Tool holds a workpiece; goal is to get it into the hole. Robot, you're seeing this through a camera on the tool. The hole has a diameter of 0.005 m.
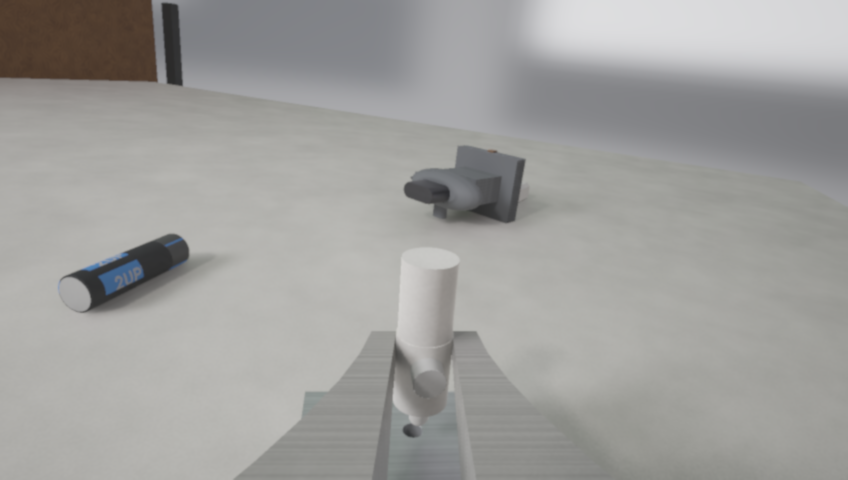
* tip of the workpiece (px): (418, 420)
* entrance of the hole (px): (412, 430)
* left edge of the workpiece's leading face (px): (410, 419)
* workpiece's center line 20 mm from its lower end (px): (423, 348)
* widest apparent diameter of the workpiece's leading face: 16 px
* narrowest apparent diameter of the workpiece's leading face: 11 px
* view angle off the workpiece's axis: 50 deg
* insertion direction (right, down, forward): [-0.11, 0.94, 0.33]
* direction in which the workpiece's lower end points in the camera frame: [-0.07, 0.94, 0.33]
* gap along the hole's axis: 4.7 mm
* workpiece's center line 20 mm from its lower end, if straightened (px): (427, 348)
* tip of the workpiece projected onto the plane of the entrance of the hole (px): (416, 435)
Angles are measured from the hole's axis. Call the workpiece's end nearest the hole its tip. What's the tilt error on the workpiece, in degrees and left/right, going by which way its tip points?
2° right
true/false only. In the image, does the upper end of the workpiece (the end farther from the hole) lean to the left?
true
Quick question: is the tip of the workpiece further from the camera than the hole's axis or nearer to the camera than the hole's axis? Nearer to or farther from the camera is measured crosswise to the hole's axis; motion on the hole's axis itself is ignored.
nearer
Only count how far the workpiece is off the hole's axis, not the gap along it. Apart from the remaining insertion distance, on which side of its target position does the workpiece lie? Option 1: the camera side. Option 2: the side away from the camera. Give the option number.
1
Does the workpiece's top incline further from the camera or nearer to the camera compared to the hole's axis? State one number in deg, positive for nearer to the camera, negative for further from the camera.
0
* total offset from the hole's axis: 2.1 mm
